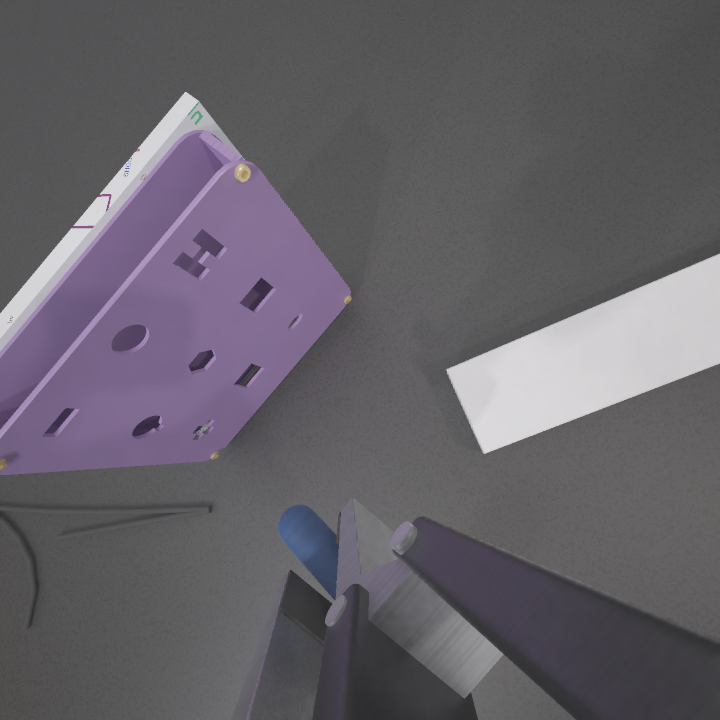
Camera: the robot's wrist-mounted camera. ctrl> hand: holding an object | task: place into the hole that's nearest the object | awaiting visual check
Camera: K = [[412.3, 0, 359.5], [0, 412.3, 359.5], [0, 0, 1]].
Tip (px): (285, 511)
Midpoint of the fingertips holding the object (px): (339, 562)
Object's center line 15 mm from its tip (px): (322, 551)
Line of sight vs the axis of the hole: 50 deg
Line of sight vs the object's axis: 78 deg
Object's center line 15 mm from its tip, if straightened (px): (321, 551)
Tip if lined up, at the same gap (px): (285, 511)
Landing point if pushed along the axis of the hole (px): (129, 338)

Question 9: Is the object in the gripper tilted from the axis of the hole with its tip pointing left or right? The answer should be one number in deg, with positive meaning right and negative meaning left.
0

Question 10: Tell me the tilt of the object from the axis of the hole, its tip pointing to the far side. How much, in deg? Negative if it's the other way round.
0
